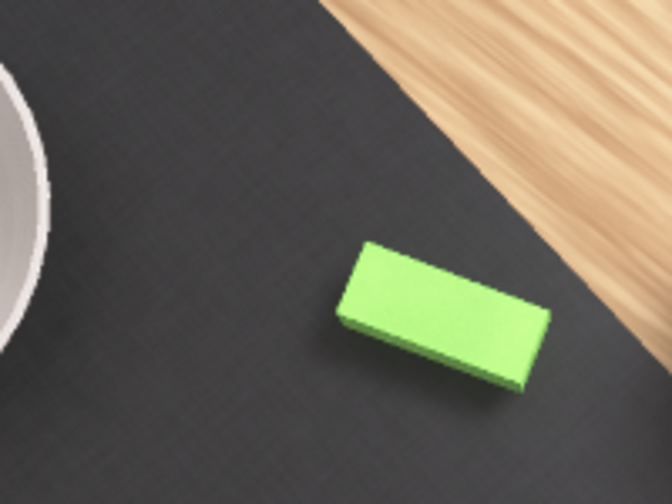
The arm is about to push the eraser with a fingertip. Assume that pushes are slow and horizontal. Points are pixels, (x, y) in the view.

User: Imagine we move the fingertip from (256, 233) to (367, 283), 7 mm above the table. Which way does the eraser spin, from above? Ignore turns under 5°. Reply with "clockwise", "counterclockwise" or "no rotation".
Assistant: no rotation
